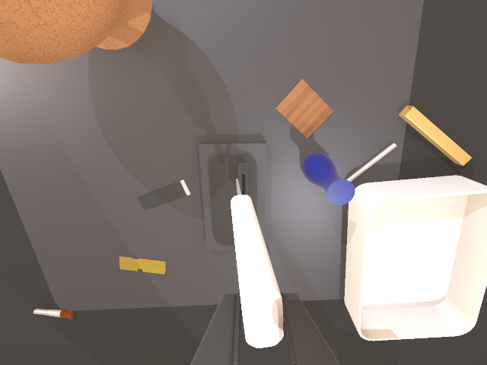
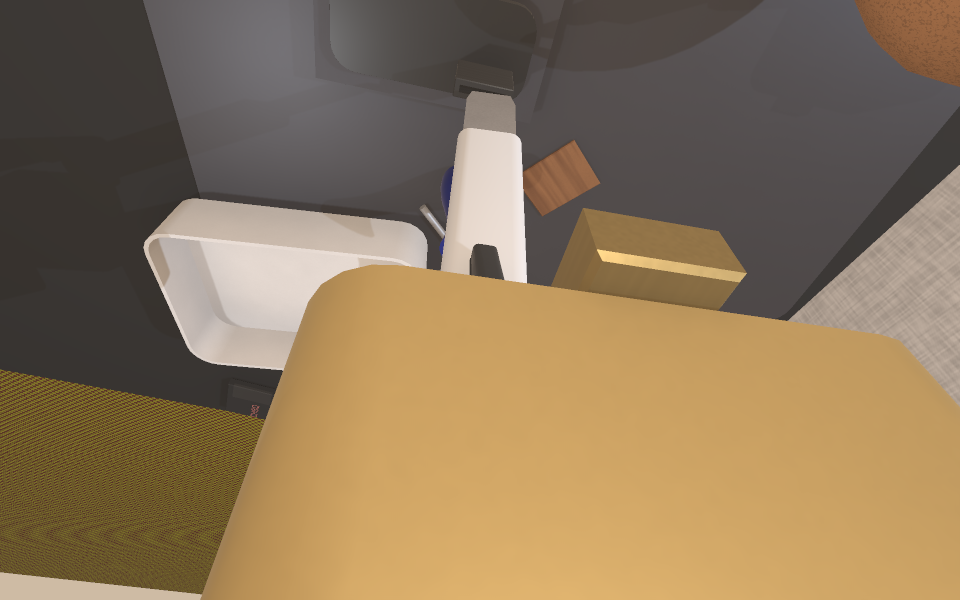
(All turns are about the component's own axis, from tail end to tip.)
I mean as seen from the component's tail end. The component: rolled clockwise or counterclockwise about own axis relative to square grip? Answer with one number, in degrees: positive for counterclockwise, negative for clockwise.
4
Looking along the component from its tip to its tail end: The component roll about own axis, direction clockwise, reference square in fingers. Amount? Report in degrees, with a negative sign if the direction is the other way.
4
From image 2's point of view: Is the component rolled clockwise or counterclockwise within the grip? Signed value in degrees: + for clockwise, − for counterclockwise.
-4
